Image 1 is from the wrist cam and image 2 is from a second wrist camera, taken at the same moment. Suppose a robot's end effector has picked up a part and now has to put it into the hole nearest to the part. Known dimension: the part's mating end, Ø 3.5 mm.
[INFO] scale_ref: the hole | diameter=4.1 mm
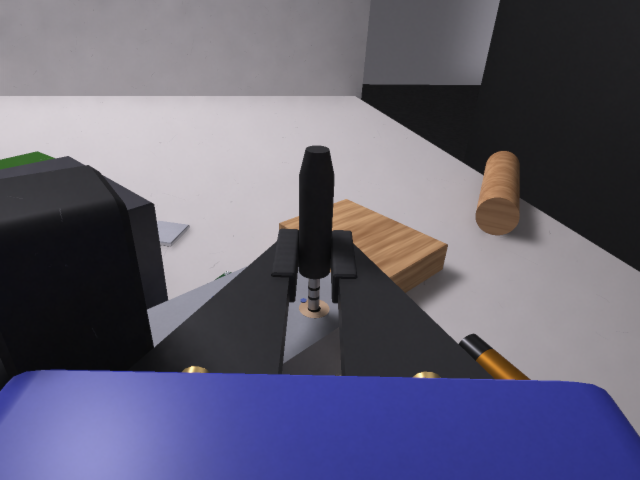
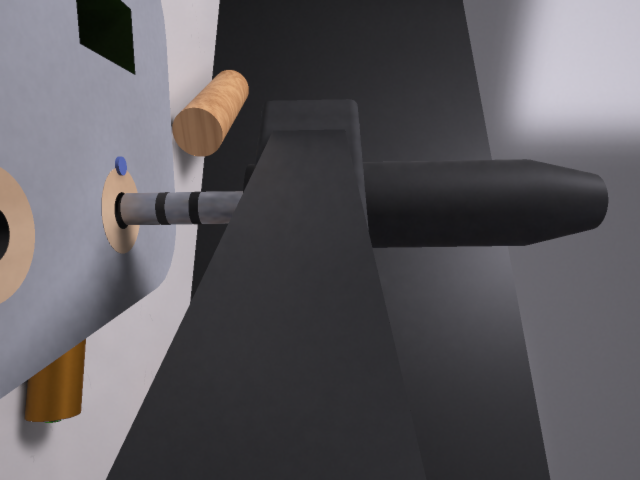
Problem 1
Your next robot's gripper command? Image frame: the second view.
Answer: It's lined up and straight, so guide it straight in.
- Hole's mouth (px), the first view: (314, 308)
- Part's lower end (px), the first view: (313, 307)
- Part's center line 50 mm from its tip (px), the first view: (317, 150)
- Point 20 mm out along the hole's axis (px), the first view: (317, 252)
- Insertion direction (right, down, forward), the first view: [-0.05, 0.87, 0.49]
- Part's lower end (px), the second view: (123, 209)
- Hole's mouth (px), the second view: (122, 210)
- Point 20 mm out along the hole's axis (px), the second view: (305, 209)
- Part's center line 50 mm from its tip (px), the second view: (586, 201)
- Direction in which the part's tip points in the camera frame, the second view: [-1.00, 0.01, 0.02]
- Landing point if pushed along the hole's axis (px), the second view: (121, 209)
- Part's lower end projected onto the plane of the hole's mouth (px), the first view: (313, 308)

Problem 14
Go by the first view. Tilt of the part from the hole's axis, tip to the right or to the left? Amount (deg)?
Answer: Right, 1°

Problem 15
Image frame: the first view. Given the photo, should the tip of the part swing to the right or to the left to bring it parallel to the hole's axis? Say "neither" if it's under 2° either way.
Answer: neither
